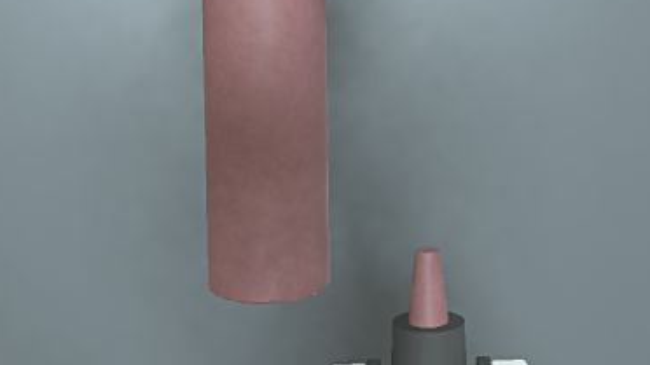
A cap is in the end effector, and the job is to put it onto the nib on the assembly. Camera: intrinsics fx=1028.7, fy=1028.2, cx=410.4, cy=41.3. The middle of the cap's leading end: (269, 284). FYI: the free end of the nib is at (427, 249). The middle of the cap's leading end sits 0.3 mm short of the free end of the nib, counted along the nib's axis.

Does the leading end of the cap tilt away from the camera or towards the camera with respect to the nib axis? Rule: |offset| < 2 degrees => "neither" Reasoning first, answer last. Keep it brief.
If it were straight, the cap would be seen about 74° from end-on
It's seen about 73° from end-on
Its rear end leans 74 - 73 = 1° towards the camera, so its leading end points away from the camera
=> neither
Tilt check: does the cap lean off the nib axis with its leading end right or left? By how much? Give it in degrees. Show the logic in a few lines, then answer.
Leading end at (269, 284)
30 mm back along its center line: (265, 37)
If it were straight, that would be at (263, 36)
The difference has a component of 2.6 px right
At about 8.46 px/mm, that's 2.6 / 8.46 = 0.3 mm
Its rear end leans asin(0.3 / 30) = 1° that way, so its leading end points left
=> 1 degree left
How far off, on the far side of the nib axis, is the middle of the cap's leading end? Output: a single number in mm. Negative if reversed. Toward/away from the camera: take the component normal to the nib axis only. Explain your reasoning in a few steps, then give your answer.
Leading end at (269, 284), nib at (427, 249)
Gap along the axis ≈ 0.3 mm
Pushed straight on, it lands at (269, 287)
Its miss has a component of 32.2 px towards the camera
Scale that way ≈ 2.07 px/mm
Offset = 32.2 / 2.07 = 15.6 mm
=> -15.6
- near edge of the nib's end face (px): (428, 252)
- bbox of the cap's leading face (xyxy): [208, 267, 329, 304]
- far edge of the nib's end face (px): (426, 246)
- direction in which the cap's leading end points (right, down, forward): [0.01, 1.00, 0.08]
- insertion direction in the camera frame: [0.02, 1.00, 0.05]
